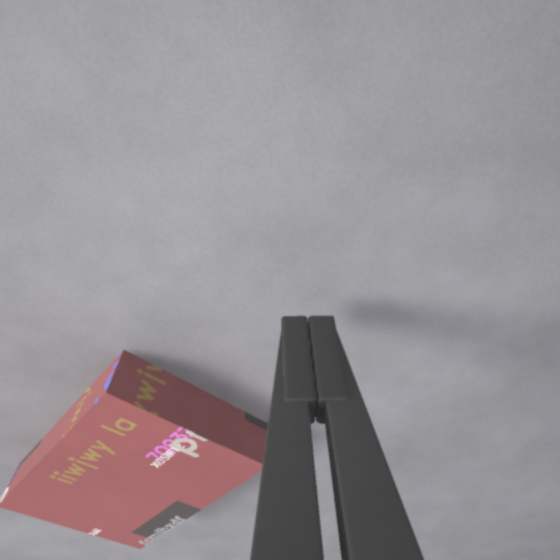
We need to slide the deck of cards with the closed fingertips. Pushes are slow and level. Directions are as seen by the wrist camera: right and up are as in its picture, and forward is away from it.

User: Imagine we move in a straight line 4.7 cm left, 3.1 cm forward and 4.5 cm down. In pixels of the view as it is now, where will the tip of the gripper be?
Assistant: [177, 435]

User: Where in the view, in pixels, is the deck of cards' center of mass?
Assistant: [133, 464]

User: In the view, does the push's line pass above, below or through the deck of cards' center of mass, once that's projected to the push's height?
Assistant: Through it

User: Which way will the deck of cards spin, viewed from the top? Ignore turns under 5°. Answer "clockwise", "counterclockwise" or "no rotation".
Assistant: no rotation

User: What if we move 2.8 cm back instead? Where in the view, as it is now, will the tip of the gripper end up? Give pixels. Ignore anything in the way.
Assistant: [316, 341]

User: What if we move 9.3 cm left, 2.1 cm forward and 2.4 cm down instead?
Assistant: [43, 386]

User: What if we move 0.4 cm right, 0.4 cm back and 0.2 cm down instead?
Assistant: [323, 334]

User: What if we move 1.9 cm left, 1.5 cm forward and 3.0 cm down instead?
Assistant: [249, 409]
